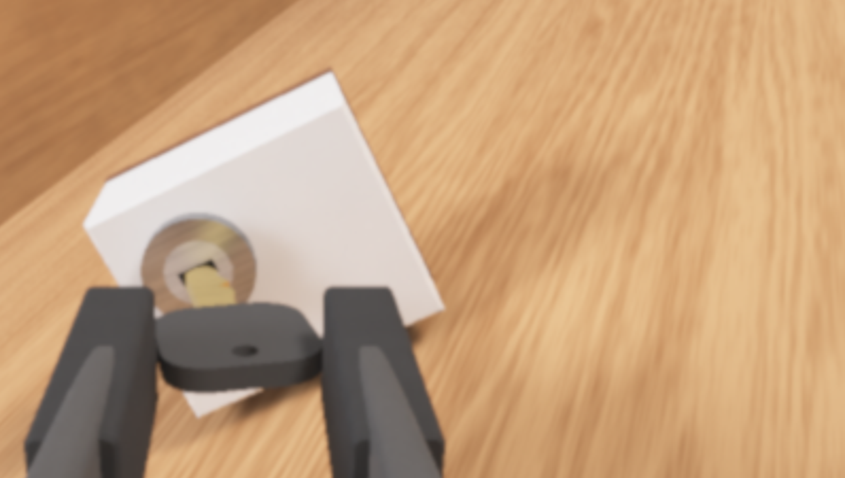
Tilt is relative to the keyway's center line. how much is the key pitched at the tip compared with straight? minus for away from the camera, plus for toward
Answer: -7°
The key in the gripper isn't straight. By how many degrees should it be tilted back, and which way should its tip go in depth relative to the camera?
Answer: 7°, tip toward the camera
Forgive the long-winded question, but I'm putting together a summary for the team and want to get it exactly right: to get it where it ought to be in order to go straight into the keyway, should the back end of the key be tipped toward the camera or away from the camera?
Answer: Away
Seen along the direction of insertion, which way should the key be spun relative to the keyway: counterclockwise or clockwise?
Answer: It should be spun counterclockwise.
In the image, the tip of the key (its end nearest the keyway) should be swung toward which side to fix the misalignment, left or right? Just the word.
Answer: right
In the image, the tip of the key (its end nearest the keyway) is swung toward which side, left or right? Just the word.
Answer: left
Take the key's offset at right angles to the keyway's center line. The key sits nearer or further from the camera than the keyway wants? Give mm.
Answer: Nearer, 1 mm.
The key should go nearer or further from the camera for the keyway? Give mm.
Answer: Further, 1 mm.
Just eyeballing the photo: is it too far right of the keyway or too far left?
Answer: It's too far right.
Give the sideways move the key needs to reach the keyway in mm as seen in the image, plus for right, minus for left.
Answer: -1 mm
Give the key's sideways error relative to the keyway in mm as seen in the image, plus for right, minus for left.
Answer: +1 mm
